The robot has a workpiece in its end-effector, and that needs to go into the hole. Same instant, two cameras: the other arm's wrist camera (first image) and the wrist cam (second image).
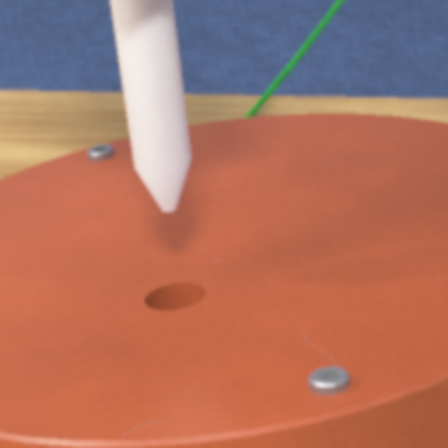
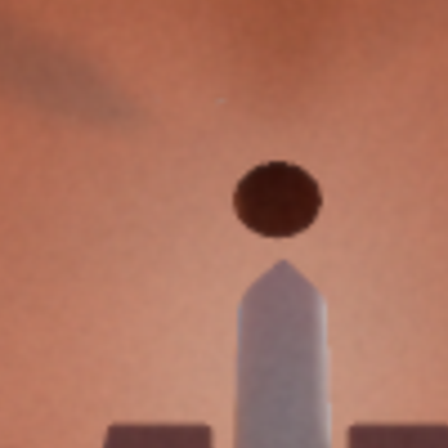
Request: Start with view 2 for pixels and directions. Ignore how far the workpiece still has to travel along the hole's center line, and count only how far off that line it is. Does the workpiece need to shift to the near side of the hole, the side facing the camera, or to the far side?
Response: far

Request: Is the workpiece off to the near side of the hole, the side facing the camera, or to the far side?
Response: near

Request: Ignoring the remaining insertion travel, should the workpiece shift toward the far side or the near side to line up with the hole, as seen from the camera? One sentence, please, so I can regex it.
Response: It should shift toward the far side.
